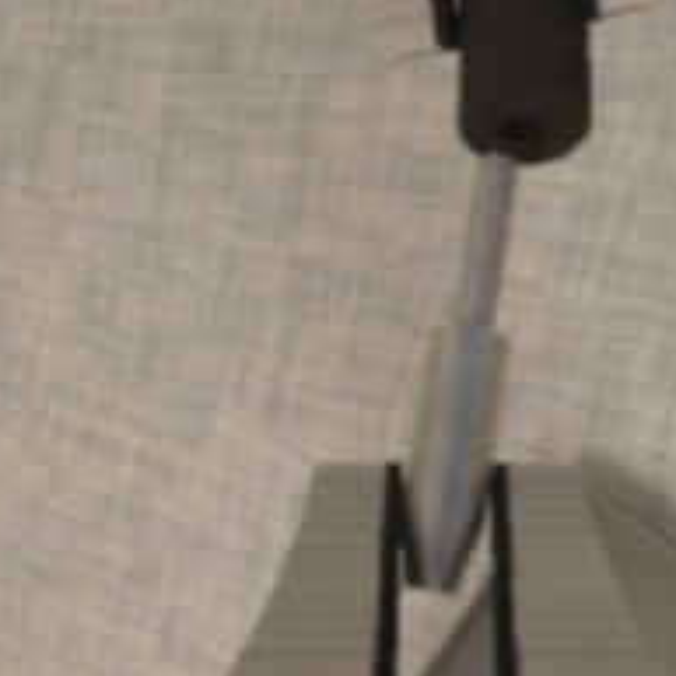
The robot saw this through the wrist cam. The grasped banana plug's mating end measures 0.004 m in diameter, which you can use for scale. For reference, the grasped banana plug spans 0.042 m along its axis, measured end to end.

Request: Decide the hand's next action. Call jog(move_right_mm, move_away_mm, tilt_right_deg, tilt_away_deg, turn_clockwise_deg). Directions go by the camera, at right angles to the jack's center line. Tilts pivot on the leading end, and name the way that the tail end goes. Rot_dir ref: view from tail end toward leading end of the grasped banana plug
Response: jog(2.4, -0.6, 8, -3, 0)
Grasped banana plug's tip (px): (498,160)
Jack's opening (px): (524,130)
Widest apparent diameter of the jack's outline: 47 px
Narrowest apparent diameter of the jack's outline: 28 px
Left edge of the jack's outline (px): (501,131)
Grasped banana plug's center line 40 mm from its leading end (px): (434,572)
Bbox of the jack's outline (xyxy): [501, 115, 547, 144]
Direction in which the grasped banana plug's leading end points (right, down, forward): [0.15, -0.98, 0.12]
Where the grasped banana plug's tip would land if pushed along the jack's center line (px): (498,135)
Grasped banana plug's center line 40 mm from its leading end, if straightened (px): (497,575)
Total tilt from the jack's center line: 9°
